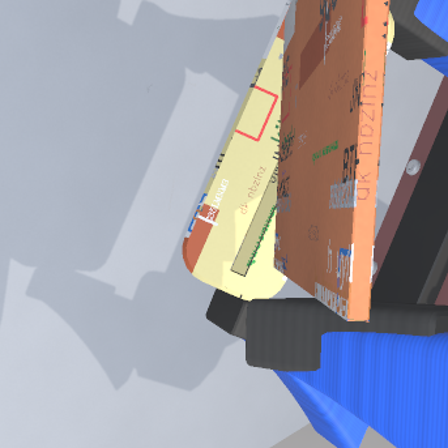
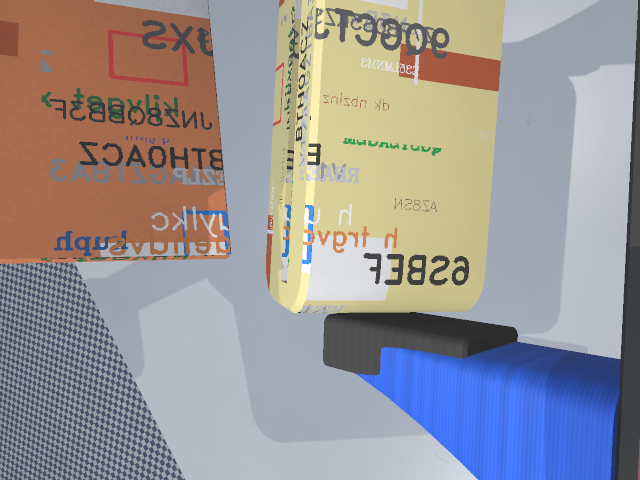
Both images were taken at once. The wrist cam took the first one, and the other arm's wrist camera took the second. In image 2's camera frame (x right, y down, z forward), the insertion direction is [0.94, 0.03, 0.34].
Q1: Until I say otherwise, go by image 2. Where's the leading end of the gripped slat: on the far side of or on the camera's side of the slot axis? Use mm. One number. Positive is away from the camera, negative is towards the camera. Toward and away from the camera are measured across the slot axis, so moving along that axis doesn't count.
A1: +2.2
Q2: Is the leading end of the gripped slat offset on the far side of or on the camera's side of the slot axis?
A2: Far side
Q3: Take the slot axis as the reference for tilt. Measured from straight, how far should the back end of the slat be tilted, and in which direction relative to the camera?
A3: 4°, away from the camera
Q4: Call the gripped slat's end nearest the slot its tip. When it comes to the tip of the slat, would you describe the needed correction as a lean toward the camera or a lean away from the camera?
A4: Toward
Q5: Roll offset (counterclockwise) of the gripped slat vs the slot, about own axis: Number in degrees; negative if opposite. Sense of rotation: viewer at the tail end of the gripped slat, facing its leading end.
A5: +22
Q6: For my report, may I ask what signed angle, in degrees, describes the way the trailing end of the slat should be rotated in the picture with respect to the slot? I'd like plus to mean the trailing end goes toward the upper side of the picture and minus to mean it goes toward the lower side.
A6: +2°
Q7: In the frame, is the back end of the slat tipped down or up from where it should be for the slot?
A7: down
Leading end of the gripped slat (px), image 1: [284, 145]
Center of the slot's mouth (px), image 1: [284, 168]
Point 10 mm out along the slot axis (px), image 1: [286, 161]
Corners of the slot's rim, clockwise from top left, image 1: [323, 56], [339, 63], [245, 277], [229, 270]
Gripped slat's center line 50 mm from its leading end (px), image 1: [321, 112]
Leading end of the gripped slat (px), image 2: [217, 113]
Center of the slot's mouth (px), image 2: [291, 133]
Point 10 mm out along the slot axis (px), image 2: [236, 127]
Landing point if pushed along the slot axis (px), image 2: [289, 121]
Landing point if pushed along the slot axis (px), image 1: [281, 155]
